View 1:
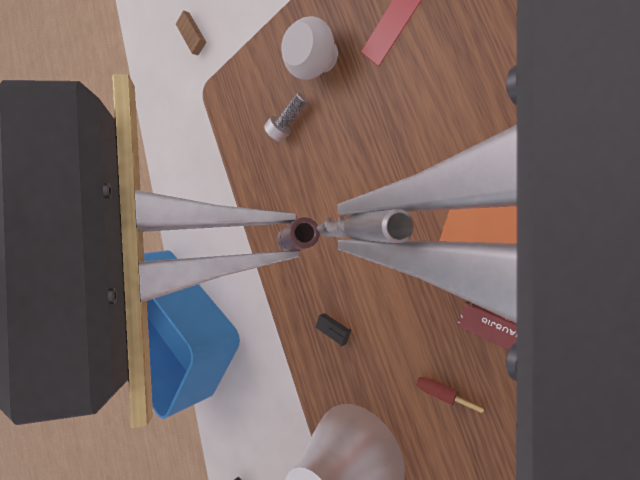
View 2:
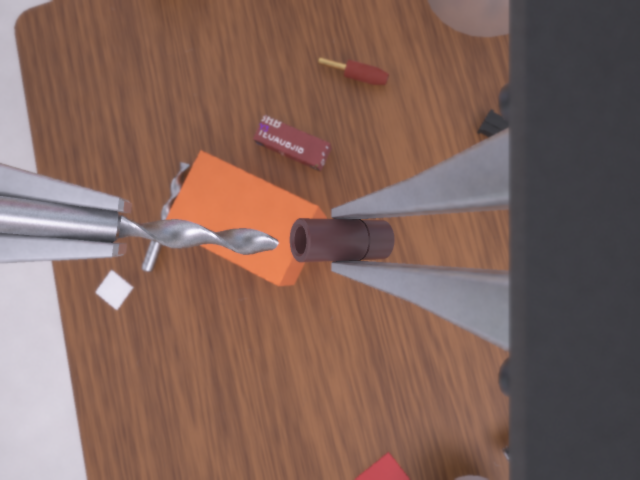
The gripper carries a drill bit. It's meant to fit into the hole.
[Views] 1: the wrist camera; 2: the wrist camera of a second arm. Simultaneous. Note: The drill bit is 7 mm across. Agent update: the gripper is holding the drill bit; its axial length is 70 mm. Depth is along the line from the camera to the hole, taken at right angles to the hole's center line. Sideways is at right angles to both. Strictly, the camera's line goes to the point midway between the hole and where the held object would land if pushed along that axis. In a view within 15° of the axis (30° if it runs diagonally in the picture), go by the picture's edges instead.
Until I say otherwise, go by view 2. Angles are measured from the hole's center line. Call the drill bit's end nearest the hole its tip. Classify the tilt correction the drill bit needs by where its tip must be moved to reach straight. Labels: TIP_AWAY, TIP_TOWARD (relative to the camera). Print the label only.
TIP_TOWARD
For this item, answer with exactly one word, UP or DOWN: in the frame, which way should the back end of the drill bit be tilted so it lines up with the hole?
DOWN
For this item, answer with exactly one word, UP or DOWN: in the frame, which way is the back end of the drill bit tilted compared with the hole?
UP
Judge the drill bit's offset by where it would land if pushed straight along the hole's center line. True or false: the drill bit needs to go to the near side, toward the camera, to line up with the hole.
True
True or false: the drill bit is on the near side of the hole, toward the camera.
False
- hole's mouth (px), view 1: x=305, y=232
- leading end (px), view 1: x=325, y=227
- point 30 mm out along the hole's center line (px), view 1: x=327, y=222
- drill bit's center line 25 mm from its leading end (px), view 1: x=342, y=226
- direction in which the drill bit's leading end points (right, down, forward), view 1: [-0.21, -0.03, 0.98]
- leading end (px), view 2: x=272, y=244
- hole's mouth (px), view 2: x=298, y=240
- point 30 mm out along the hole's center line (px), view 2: x=181, y=241
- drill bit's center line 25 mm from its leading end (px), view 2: x=179, y=234
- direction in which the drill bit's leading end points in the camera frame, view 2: [0.82, 0.10, 0.56]
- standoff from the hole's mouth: 4.7 mm
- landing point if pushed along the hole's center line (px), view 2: x=287, y=244
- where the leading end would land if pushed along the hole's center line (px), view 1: x=321, y=228
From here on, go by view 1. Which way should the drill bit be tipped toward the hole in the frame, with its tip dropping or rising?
dropping
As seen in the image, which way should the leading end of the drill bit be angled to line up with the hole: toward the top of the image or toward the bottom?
bottom
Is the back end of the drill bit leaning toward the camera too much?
Yes
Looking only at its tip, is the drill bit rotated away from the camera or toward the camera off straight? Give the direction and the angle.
Away from the camera, 5.8°
